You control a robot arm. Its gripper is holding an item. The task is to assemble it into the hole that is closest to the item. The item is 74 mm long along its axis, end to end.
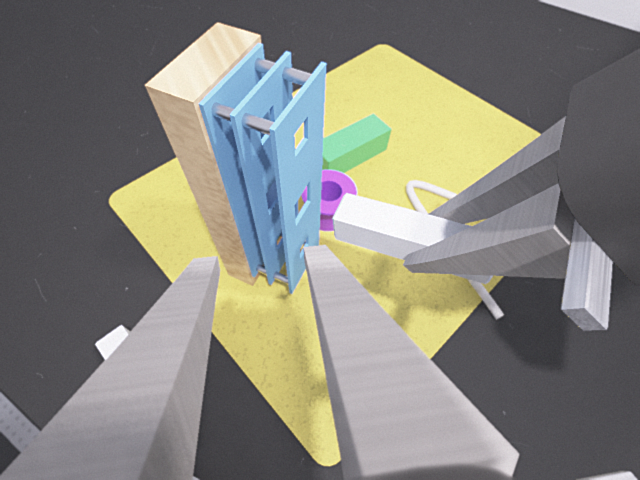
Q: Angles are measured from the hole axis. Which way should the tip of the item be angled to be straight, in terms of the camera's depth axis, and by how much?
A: Toward the camera, 5°

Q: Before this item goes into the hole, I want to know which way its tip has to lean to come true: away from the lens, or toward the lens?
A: Toward the lens

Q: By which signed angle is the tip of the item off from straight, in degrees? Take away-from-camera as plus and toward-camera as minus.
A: +5°

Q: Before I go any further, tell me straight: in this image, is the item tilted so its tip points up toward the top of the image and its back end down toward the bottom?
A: No

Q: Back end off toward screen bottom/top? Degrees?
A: Toward screen top, 5°

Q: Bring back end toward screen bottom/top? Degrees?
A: Toward screen bottom, 5°
